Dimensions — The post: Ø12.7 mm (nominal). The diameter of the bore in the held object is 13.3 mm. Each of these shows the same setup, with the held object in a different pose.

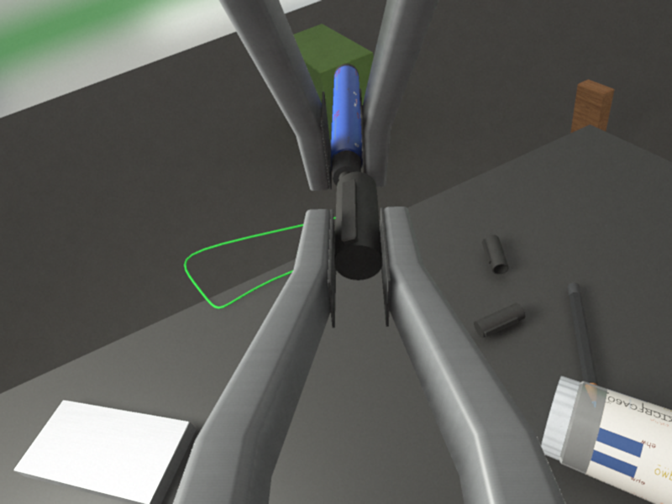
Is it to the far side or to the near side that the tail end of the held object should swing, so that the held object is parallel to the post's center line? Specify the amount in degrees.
0 degrees
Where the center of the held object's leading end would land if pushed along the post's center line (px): (356, 188)
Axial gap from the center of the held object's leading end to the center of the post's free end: 0.2 mm

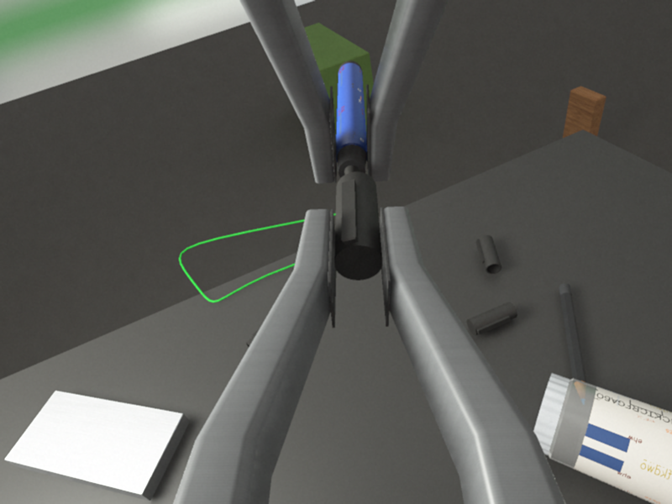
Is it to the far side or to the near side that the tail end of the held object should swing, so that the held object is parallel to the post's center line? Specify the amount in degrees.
0 degrees
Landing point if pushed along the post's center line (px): (356, 180)
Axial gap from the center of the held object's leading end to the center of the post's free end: 5.7 mm

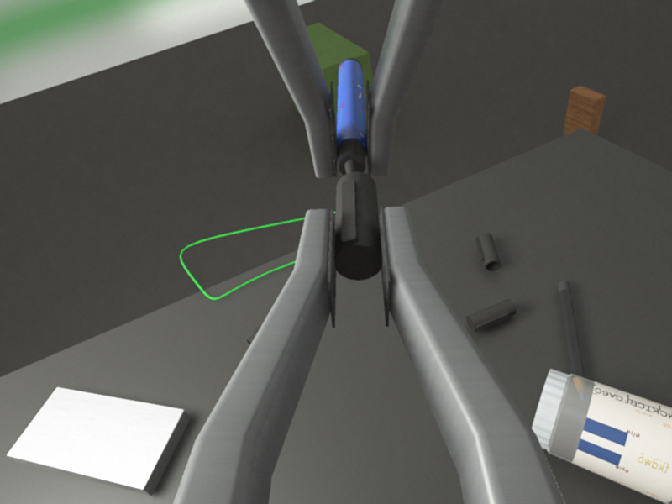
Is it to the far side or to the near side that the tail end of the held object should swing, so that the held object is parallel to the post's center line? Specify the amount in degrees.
0 degrees
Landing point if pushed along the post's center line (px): (356, 175)
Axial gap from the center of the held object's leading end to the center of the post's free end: 9.3 mm

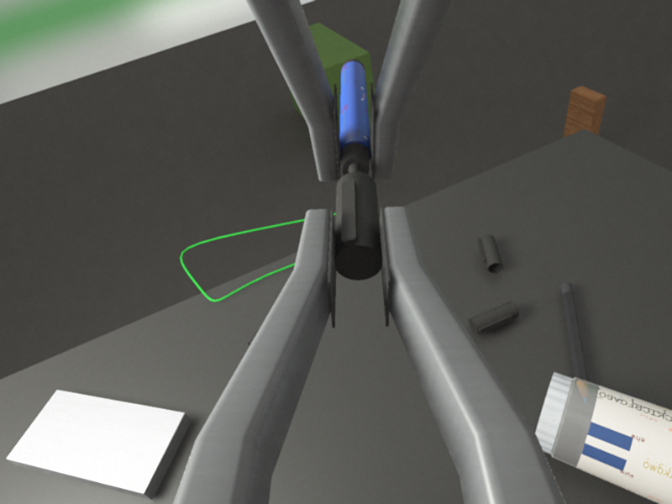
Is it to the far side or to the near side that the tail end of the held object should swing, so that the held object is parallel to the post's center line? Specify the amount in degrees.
0 degrees
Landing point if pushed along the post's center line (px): (356, 179)
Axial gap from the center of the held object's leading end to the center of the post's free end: 6.1 mm

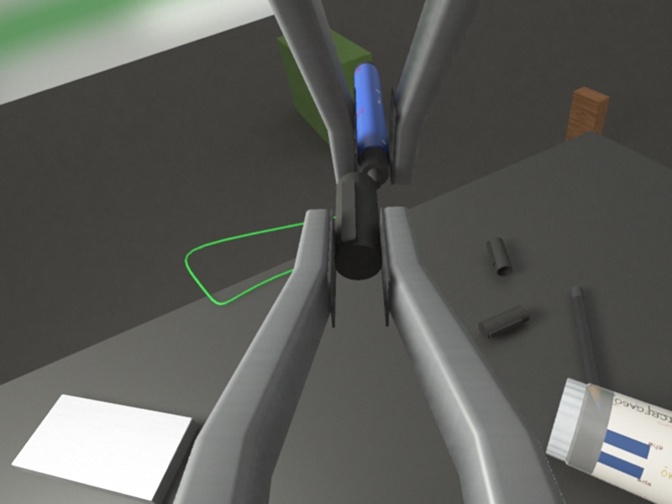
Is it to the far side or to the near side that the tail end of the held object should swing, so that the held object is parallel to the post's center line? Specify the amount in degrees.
0 degrees
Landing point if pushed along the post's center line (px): (356, 186)
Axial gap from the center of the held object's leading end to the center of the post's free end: 1.2 mm

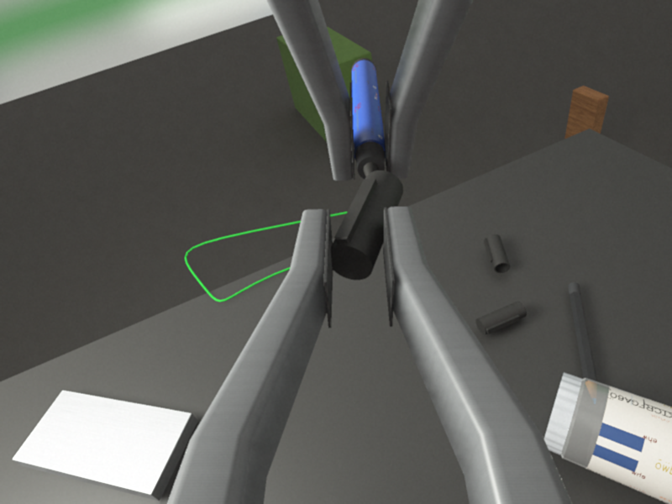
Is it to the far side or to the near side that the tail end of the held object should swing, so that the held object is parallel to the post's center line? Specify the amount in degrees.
Near side, 1 degree
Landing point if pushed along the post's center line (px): (382, 177)
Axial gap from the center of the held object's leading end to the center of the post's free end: 6.6 mm

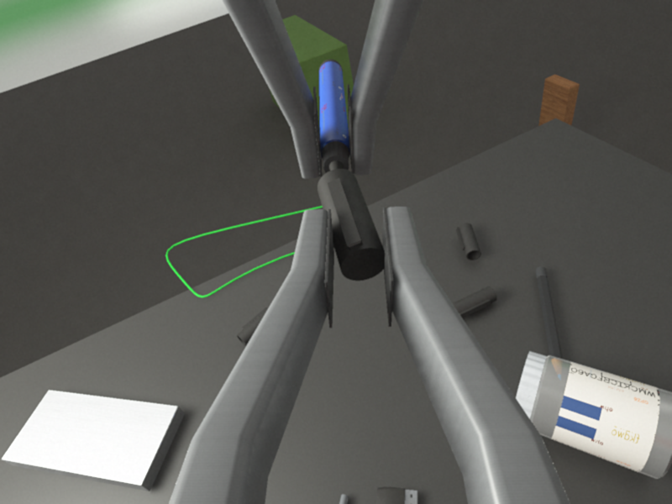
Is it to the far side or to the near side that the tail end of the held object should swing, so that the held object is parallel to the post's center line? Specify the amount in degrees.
Near side, 4 degrees
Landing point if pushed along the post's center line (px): (335, 159)
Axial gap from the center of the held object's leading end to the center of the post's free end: 18.4 mm

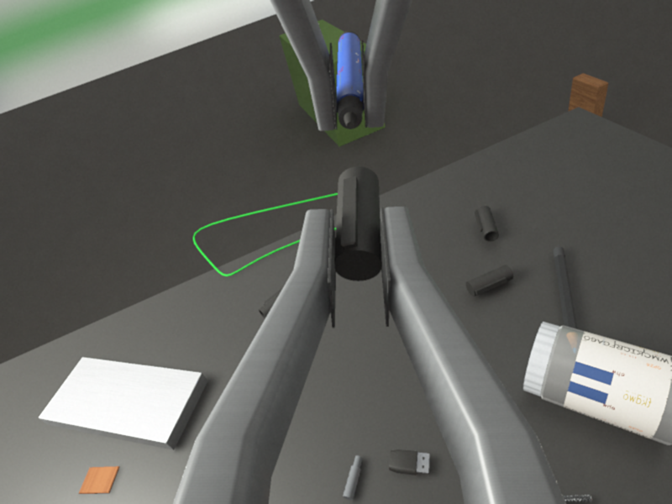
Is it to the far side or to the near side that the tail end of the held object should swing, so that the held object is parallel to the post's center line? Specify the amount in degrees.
Near side, 6 degrees
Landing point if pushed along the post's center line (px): (356, 126)
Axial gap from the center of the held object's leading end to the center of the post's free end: 46.3 mm
